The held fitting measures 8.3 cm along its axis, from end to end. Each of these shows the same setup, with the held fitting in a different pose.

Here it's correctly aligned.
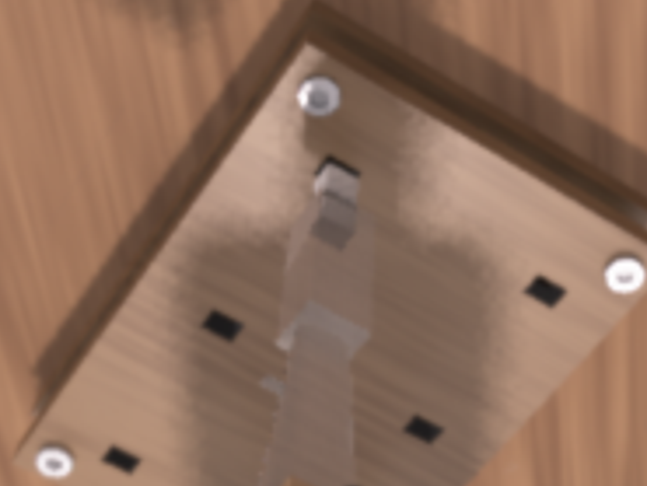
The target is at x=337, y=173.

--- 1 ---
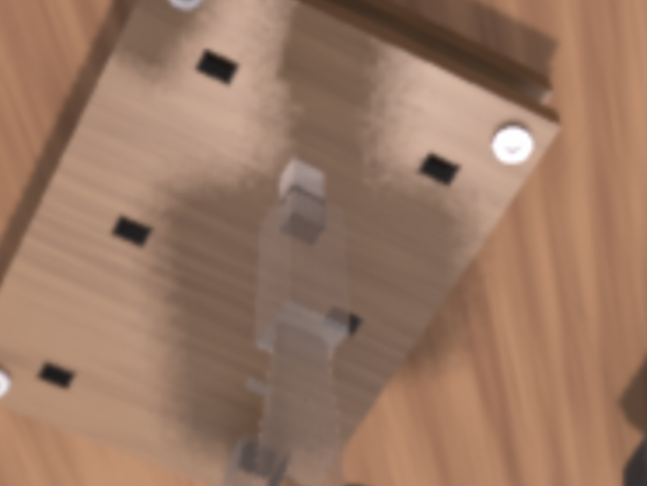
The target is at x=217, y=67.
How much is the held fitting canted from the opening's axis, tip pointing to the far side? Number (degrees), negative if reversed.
0
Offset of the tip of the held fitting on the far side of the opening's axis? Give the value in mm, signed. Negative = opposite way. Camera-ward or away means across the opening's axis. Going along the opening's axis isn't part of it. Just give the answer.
7.6

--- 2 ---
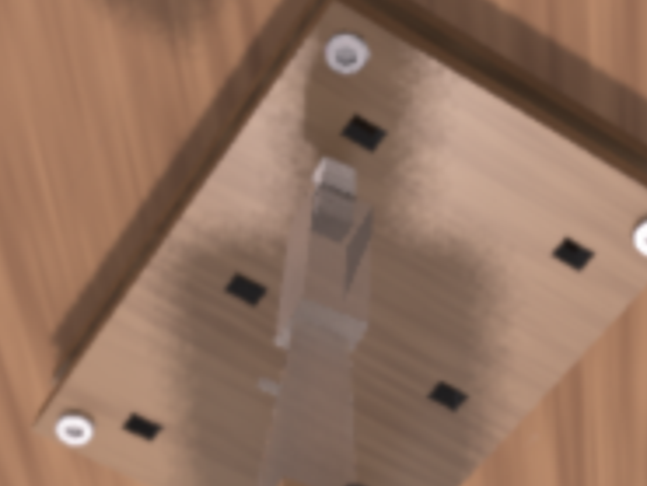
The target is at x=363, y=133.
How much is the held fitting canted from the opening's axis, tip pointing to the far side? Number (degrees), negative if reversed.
-1
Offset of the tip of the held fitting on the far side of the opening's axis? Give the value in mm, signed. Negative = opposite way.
5.3

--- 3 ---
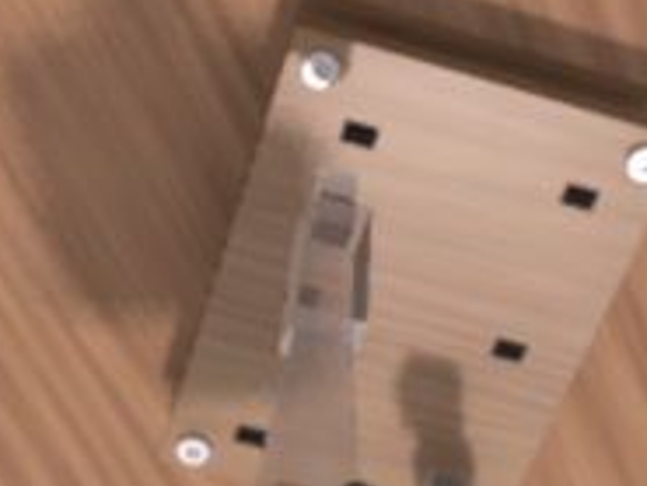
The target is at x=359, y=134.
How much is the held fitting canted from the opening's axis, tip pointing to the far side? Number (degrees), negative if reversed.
0
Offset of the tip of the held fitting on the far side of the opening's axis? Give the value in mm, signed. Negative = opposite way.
-3.3

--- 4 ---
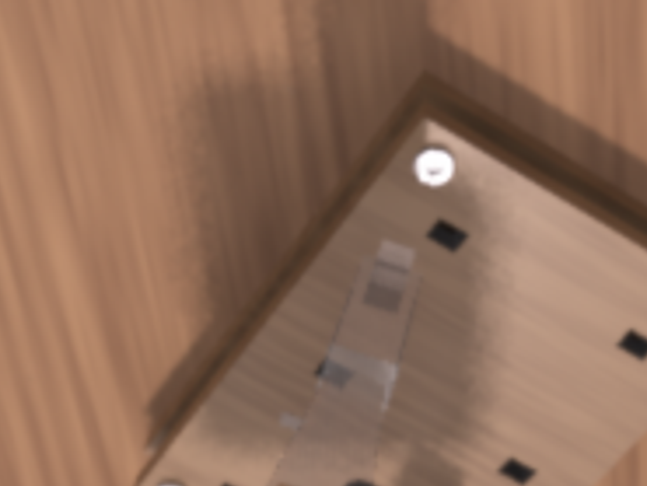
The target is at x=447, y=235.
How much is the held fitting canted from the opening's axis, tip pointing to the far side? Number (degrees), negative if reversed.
9
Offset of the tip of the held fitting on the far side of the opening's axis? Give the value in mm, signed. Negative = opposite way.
-4.1

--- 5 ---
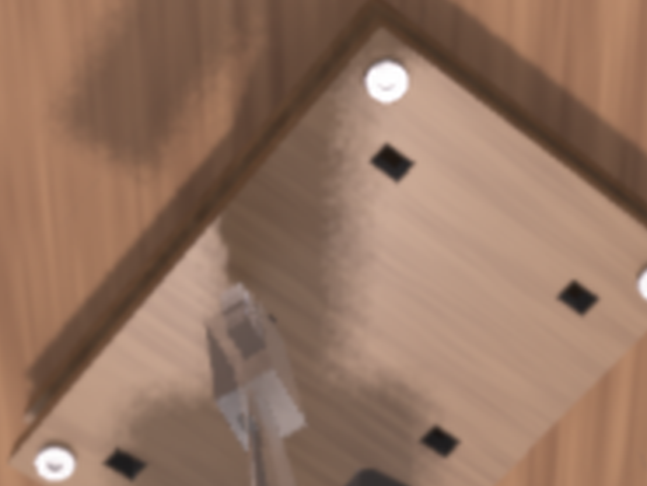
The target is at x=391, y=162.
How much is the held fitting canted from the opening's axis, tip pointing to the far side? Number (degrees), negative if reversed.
9
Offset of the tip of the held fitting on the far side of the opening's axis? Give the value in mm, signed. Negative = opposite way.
19.9

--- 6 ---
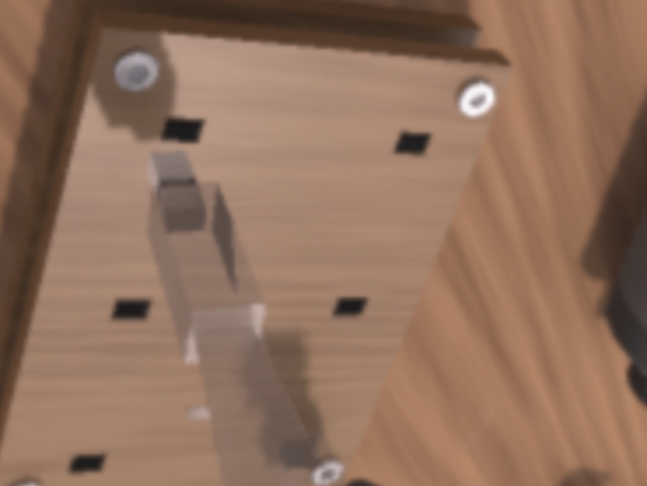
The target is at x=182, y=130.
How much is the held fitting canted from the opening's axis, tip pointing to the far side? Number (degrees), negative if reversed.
2
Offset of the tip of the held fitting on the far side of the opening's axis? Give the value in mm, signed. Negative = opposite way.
0.3

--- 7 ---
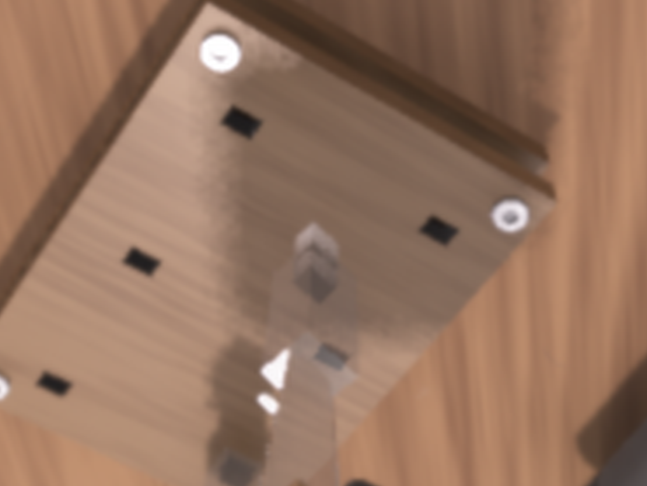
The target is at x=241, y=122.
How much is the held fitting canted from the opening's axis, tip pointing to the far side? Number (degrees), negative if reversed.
11
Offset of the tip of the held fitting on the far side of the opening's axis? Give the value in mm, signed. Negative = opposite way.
6.5
